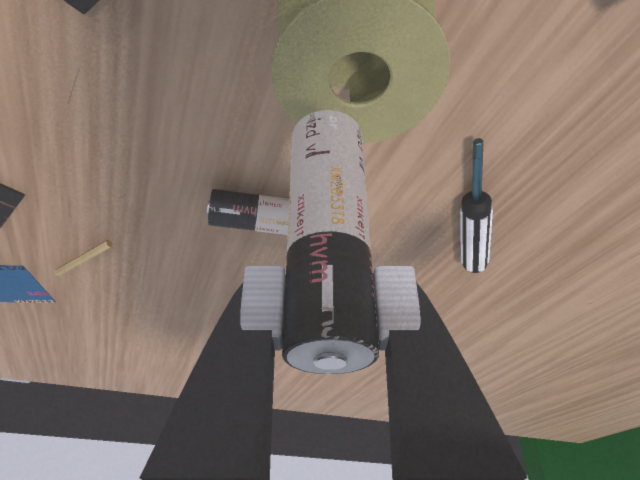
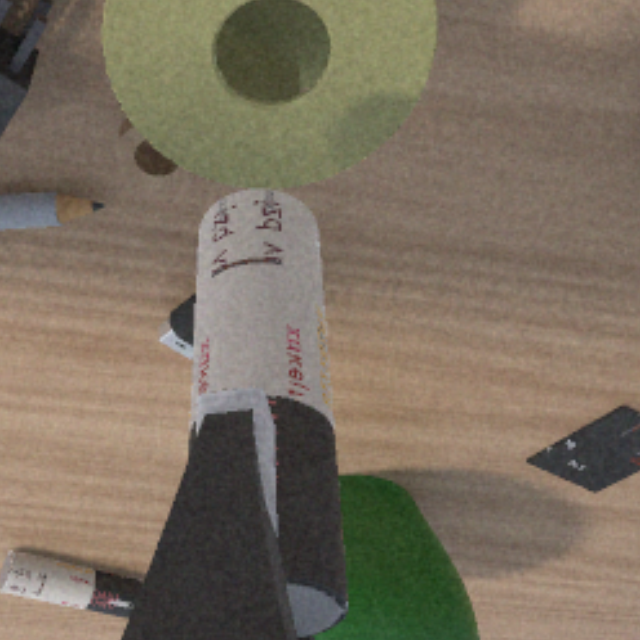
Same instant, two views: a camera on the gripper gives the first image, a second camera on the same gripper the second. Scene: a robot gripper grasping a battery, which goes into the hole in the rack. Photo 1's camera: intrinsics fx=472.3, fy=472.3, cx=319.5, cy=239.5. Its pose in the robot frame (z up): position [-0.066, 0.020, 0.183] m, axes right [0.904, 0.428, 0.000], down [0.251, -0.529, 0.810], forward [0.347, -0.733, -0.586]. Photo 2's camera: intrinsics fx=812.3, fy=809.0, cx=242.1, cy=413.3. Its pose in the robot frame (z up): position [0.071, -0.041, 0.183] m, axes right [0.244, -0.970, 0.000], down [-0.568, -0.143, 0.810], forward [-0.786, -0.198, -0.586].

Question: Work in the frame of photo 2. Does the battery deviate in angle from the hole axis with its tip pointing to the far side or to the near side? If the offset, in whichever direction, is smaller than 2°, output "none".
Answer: none
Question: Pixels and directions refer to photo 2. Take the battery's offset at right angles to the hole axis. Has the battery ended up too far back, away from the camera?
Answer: Yes
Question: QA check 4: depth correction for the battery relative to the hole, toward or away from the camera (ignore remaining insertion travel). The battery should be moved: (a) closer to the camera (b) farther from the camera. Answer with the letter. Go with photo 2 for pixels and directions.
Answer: a
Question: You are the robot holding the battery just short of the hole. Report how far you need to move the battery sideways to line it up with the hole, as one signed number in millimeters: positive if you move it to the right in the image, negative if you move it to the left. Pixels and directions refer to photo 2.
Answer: +3.6 mm
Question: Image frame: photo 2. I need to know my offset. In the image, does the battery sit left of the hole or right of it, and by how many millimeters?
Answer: Left of it, 3.6 mm
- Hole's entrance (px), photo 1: (359, 81)
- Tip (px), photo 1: (327, 137)
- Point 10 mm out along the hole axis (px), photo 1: (361, 98)
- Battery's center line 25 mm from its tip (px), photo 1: (328, 199)
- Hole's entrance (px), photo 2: (273, 55)
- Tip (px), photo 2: (258, 235)
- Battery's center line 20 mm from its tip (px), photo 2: (259, 319)
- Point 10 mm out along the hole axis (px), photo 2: (274, 86)
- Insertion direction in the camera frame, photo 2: [0.00, -0.81, 0.59]
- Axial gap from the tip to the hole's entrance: 35.4 mm
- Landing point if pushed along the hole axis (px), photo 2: (256, 116)
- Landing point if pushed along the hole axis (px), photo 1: (326, 67)
